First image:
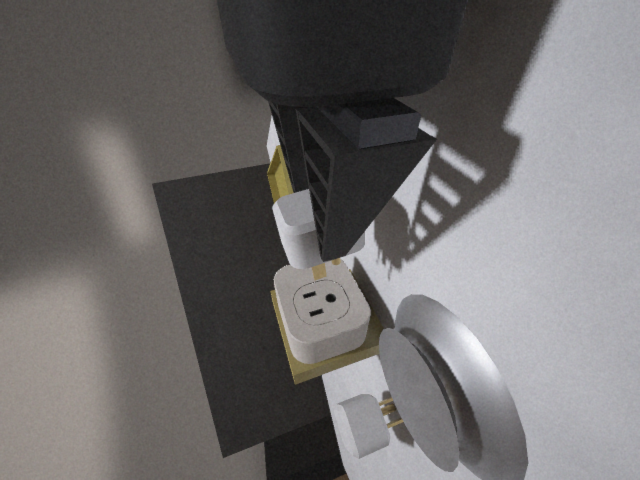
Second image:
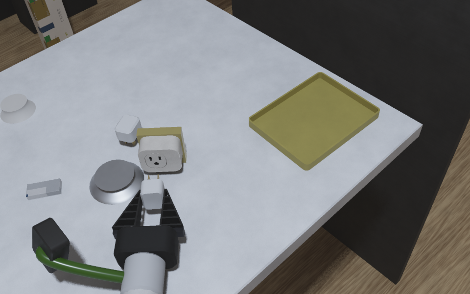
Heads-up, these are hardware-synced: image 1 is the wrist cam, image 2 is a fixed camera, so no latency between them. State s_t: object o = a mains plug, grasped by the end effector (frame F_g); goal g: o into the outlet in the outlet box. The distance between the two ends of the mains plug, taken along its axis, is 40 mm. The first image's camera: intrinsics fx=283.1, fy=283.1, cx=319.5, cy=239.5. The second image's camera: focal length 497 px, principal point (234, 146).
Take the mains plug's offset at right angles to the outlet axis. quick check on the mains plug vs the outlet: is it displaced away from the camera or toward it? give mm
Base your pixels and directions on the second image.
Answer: away from the camera, 2.5 mm
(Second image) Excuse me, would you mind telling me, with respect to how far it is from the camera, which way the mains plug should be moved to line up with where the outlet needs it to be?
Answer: Nearer the camera
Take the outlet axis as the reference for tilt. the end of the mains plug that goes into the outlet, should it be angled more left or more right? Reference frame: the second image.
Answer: right
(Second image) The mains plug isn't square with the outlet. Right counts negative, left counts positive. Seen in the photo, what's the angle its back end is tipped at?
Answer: -2°
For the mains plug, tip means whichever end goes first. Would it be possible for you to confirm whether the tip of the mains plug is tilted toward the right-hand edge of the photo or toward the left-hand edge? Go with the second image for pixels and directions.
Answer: It is tilted toward the left-hand edge.
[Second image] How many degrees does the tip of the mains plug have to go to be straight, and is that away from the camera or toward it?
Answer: 6°, toward the camera
